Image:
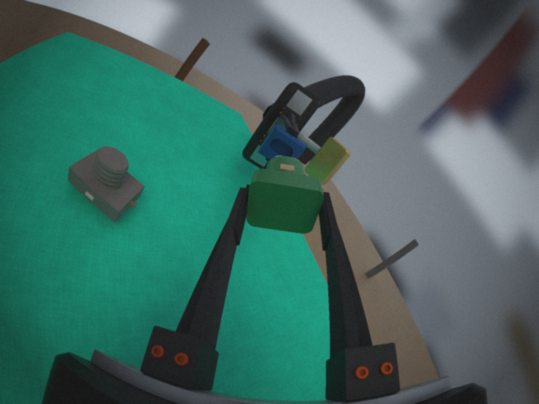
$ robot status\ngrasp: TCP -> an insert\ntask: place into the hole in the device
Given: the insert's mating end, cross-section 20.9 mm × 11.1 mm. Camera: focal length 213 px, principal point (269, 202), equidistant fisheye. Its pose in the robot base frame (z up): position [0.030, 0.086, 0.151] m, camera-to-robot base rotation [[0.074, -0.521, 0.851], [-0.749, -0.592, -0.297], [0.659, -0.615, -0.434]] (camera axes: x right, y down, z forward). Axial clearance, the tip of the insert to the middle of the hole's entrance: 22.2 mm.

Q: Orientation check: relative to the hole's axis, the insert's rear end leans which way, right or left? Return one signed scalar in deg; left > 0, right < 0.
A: 5
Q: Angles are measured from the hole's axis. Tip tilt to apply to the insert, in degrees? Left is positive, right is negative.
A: +5°
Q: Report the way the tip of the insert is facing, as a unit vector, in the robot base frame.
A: [0.99, 0.08, 0.11]
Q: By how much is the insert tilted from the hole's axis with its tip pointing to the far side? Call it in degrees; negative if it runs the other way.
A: -10
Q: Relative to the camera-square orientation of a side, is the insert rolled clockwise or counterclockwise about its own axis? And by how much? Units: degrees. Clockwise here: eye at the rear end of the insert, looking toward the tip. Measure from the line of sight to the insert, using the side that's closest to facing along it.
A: 7 degrees clockwise
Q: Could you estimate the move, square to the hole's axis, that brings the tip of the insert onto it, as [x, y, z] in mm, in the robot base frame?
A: [0.2, 5.6, 2.2]
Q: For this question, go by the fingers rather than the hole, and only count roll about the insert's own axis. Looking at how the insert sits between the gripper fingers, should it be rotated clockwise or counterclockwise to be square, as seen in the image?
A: Counterclockwise
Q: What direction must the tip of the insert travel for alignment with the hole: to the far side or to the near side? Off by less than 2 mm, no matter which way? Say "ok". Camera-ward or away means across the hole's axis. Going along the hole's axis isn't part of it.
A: Near side
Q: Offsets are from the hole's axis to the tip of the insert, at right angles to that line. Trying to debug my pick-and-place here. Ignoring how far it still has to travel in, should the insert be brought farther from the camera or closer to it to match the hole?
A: Closer
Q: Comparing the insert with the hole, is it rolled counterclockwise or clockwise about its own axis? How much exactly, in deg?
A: 26 degrees counterclockwise
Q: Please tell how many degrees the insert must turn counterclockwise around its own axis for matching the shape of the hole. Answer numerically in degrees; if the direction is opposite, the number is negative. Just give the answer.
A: -26
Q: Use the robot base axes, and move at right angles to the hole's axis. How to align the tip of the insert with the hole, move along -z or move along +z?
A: +z
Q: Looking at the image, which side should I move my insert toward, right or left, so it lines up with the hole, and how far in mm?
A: Left, 1.9 mm
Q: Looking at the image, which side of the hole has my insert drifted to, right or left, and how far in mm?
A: Right, 1.9 mm
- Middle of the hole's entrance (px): (281, 148)
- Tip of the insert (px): (285, 162)
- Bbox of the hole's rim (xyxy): [269, 138, 293, 158]
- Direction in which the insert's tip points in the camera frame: [0.09, -0.63, 0.77]
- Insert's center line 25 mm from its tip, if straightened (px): (287, 174)
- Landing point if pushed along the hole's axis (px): (284, 154)
